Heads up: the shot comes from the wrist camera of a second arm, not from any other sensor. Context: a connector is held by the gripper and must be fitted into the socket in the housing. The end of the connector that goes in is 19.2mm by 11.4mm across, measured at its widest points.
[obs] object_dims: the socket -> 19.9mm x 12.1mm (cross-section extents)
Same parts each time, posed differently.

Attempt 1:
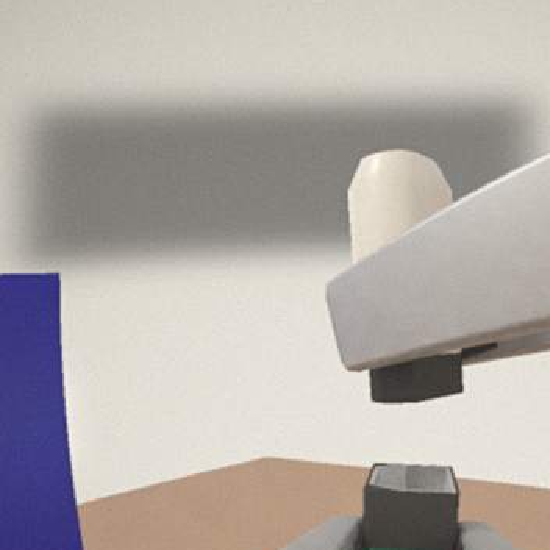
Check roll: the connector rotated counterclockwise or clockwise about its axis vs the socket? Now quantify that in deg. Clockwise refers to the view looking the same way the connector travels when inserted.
Clockwise, 30°

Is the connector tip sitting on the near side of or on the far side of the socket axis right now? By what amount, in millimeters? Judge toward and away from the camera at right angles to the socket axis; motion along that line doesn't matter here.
Far side, 16.6 mm

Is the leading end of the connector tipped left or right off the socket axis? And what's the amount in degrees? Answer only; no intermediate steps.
Right, 6°

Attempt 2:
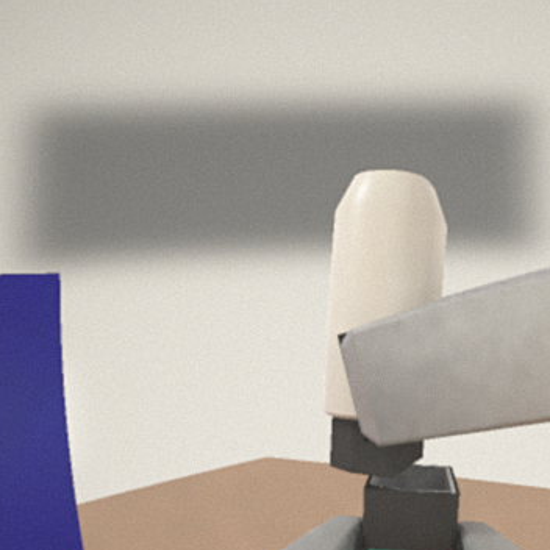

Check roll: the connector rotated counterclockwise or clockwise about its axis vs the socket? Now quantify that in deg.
Clockwise, 14°

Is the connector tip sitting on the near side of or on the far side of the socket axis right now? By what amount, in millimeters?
Near side, 0.3 mm

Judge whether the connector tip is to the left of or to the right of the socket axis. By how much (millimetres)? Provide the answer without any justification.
Left, 6.0 mm

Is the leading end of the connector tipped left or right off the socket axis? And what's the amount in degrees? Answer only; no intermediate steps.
Left, 2°

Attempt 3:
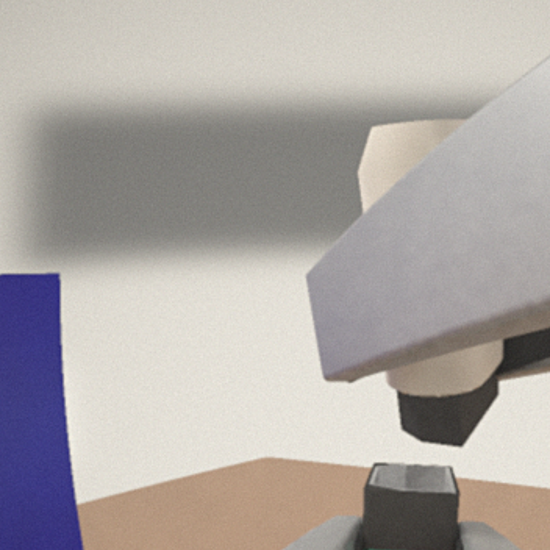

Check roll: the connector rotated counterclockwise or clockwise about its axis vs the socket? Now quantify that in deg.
Clockwise, 24°

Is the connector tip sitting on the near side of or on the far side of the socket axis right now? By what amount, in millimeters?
Far side, 0.4 mm

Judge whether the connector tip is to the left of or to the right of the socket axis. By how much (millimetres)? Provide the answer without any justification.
Right, 5.6 mm

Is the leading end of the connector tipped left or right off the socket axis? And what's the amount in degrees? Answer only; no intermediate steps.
Right, 7°

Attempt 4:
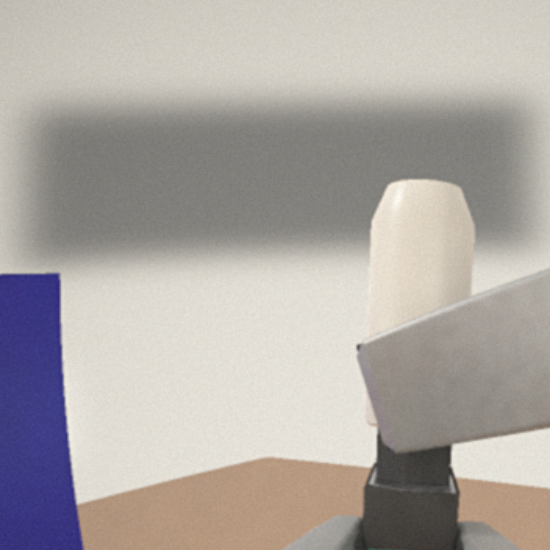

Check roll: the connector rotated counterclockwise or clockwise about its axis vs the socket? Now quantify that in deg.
0°

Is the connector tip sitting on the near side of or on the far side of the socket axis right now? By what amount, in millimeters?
0.0 mm

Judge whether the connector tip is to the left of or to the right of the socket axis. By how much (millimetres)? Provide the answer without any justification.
0.0 mm

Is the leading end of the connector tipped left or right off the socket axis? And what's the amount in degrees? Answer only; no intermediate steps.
0°

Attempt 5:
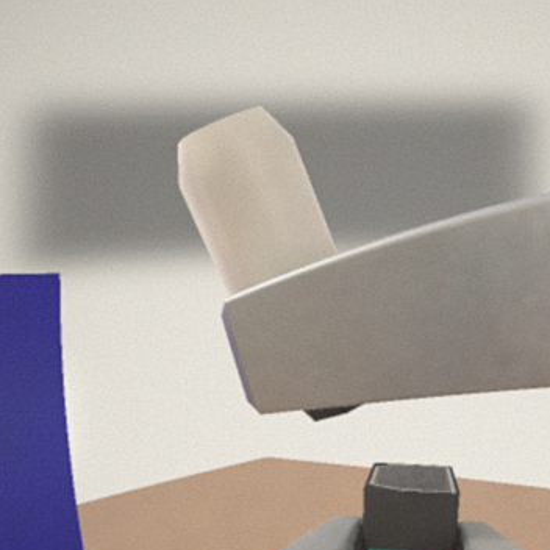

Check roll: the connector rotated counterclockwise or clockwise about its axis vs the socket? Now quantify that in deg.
Counterclockwise, 26°

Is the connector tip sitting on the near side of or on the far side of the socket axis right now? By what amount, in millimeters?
Far side, 1.3 mm

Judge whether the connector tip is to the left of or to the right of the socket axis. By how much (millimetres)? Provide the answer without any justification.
Left, 13.8 mm

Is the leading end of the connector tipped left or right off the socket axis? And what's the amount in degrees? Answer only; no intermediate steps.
Right, 21°

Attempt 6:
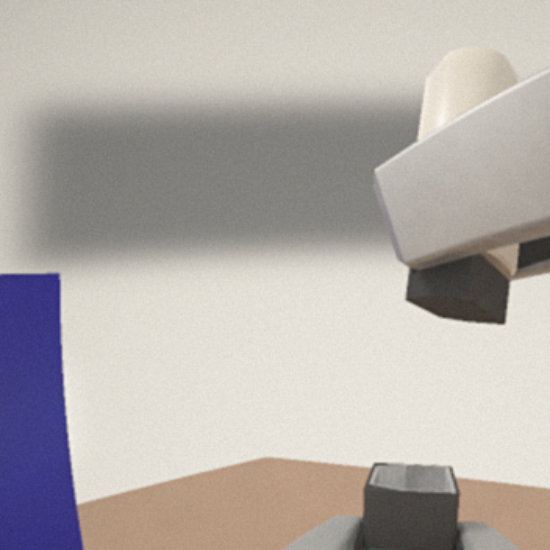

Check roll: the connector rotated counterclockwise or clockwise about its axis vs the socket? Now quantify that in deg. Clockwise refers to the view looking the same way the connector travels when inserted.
Clockwise, 26°

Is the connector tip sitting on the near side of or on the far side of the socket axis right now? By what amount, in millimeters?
Far side, 0.4 mm

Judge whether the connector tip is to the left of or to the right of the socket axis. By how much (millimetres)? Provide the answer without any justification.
Right, 5.6 mm

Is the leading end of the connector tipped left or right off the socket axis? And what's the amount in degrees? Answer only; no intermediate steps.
Left, 5°

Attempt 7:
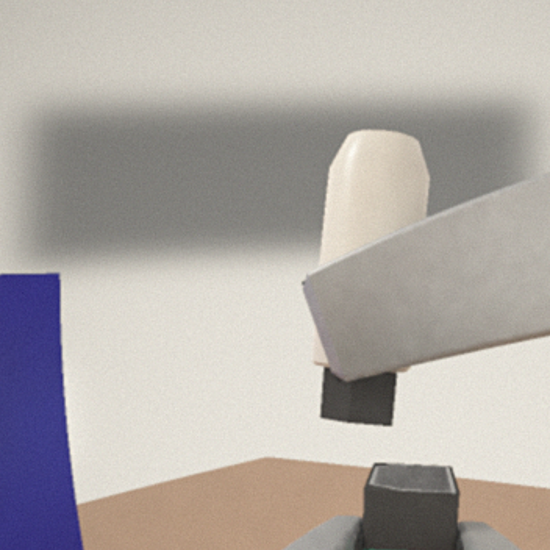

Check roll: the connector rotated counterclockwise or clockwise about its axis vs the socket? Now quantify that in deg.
Counterclockwise, 4°

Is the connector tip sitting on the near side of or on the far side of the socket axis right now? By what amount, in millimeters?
Far side, 2.7 mm

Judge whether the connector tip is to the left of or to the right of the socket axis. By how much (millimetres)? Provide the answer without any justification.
Left, 9.6 mm

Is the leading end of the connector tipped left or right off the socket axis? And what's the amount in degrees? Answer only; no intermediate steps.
Left, 3°

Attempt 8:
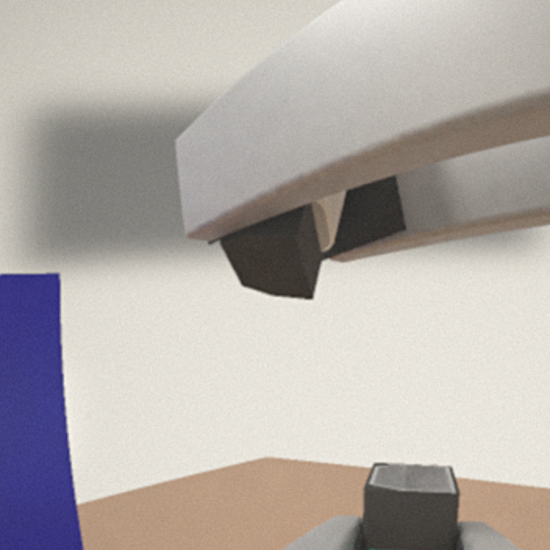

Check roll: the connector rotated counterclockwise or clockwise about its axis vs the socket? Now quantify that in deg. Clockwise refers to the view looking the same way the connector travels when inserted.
Counterclockwise, 1°

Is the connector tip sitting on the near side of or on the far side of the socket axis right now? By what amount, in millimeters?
Near side, 8.5 mm

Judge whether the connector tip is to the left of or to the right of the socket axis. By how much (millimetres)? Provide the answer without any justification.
Left, 23.5 mm

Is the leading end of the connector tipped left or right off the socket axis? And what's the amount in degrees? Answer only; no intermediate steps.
Left, 8°
